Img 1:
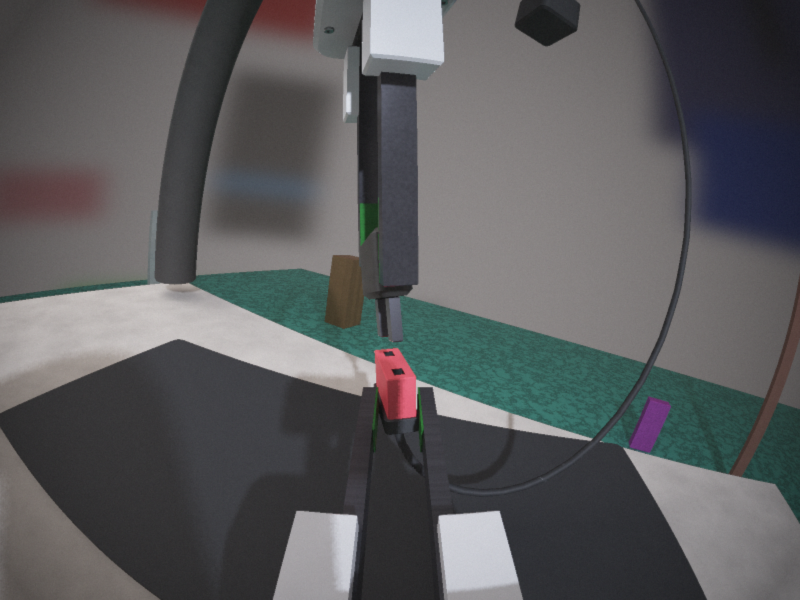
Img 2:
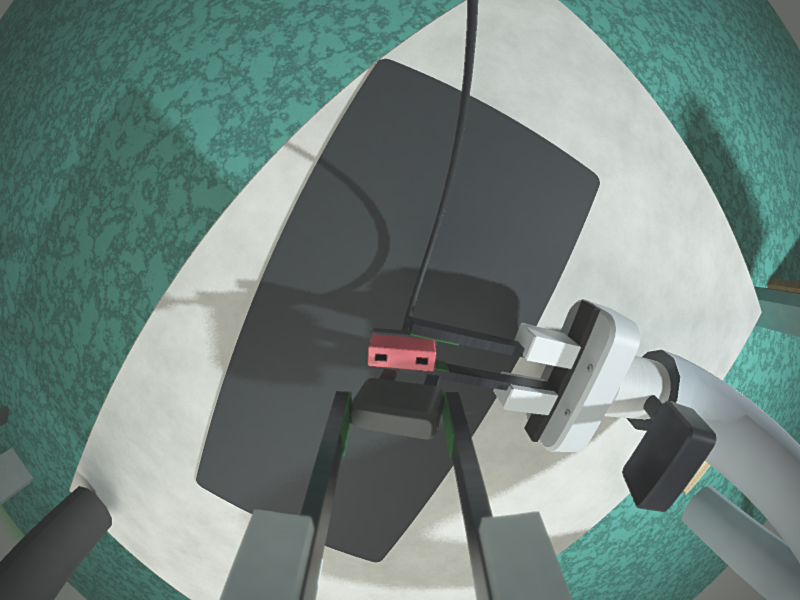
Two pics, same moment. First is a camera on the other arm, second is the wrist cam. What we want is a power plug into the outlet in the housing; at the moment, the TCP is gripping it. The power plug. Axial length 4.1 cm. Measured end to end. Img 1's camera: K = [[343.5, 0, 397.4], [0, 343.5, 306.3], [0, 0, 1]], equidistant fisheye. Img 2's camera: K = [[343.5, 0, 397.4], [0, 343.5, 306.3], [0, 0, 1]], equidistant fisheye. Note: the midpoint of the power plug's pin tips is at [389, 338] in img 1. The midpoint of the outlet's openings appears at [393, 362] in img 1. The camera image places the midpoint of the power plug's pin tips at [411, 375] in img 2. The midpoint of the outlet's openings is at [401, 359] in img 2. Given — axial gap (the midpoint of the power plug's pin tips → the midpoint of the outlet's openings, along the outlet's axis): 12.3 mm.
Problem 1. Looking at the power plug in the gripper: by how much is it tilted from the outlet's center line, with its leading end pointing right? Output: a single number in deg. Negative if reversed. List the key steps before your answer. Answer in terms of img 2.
Leading end at [411, 375]
30 mm back along its center line: [397, 408]
If it were straight, that would be at [410, 409]
The difference has a component of 13.5 px left
At about 2.34 px/mm, that's 13.5 / 2.34 = 5.8 mm
Its tail end leans asin(5.8 / 30) = 11° that way, so its leading end points right
Answer: 11

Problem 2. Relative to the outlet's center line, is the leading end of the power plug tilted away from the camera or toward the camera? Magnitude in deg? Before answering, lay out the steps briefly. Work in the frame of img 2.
Leading end at [411, 375]
30 mm back along its center line: [397, 408]
If it were straight, that would be at [410, 409]
The difference has a component of 0.9 px away from the camera
At about 1.88 px/mm, that's 0.9 / 1.88 = 0.5 mm
Its tail end leans asin(0.5 / 30) = 1° that way, so its leading end points toward the camera
Answer: Toward, 1°

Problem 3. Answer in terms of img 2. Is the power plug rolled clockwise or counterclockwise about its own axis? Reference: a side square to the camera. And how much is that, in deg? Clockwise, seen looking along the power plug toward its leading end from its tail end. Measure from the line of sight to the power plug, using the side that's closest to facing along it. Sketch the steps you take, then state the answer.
Across its leading end, its midline runs from [384, 371] to [439, 378]
Square to the camera, that would run from [386, 364] to [437, 385]
So it's rolled about 19° counterclockwise
Answer: Counterclockwise, 19°

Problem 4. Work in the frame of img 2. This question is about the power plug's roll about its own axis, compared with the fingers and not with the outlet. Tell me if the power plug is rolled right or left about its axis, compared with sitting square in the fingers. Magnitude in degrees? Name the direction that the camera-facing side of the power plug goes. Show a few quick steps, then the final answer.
Across its leading end, its midline runs from [384, 371] to [439, 378]
Square in the fingers, that would run from [384, 371] to [439, 378]
So it's rolled about 0°
Answer: 0°

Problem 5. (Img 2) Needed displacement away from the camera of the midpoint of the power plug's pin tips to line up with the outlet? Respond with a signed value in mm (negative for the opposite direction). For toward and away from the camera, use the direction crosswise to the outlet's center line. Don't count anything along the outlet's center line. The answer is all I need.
-2.4

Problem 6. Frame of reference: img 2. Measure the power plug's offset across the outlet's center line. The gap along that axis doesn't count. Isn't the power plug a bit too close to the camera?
No

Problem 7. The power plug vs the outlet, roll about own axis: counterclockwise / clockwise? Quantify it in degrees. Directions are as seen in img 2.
Counterclockwise, 4°
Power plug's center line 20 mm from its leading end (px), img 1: [385, 288]
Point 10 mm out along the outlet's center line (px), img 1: [392, 339]
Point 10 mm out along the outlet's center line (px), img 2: [400, 368]
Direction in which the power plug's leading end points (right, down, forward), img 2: [0.24, -0.31, 0.92]
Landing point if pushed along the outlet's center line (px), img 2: [412, 363]
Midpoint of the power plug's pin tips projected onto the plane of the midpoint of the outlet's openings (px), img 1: [390, 367]
